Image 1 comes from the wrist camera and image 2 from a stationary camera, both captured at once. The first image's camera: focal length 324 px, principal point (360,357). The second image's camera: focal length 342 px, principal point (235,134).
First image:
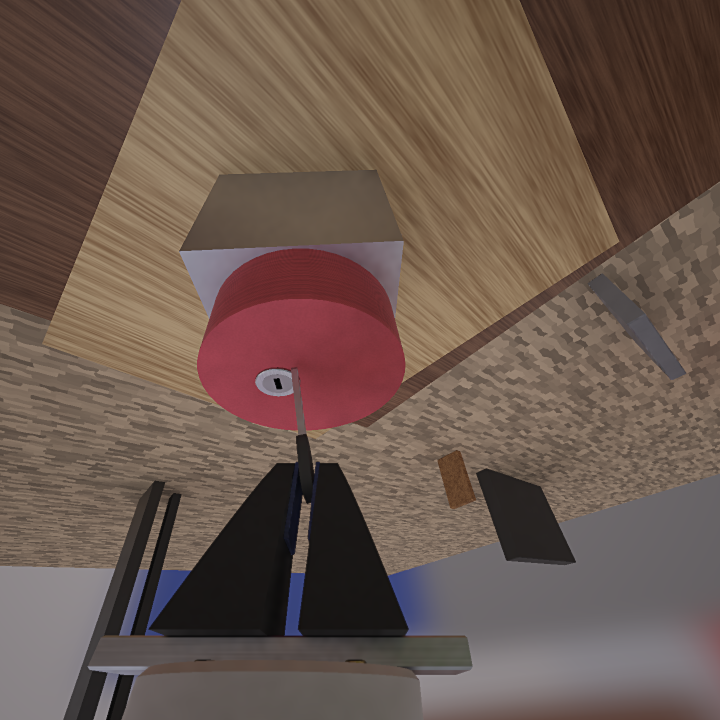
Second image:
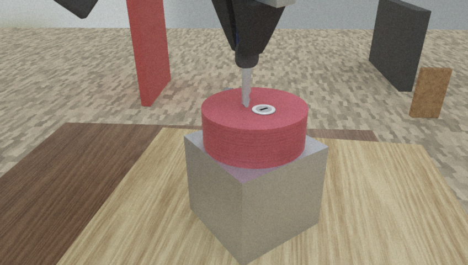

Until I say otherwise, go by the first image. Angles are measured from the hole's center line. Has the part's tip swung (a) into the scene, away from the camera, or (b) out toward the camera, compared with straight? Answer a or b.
b
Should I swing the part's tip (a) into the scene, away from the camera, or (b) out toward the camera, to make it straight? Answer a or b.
a
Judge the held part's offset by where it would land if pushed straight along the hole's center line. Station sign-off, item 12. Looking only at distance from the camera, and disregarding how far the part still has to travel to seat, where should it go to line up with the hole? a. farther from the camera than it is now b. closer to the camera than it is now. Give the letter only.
a
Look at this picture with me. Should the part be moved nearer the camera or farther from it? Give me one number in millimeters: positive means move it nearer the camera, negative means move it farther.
-13 mm
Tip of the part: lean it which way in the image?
Right
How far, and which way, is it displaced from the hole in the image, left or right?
7 mm right
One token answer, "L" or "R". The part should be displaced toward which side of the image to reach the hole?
L
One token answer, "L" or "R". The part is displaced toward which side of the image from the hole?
R
